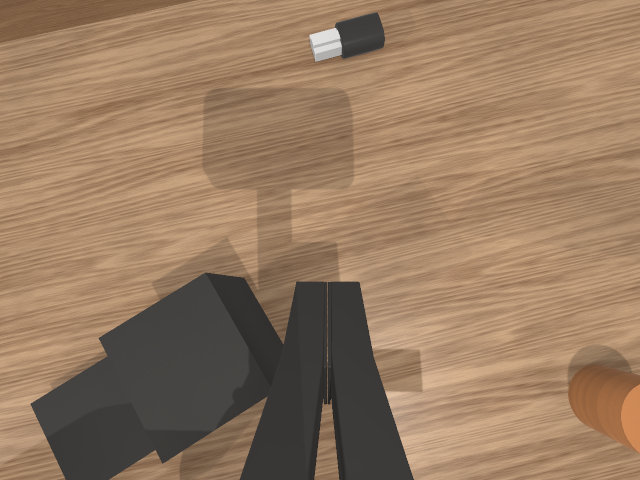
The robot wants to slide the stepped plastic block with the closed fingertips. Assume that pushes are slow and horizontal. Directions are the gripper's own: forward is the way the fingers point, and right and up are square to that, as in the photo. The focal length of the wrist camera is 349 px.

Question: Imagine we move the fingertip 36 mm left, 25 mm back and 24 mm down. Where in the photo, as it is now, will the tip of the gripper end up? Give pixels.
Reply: (223, 401)

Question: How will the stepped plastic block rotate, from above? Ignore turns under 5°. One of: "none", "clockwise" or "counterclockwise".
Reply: clockwise
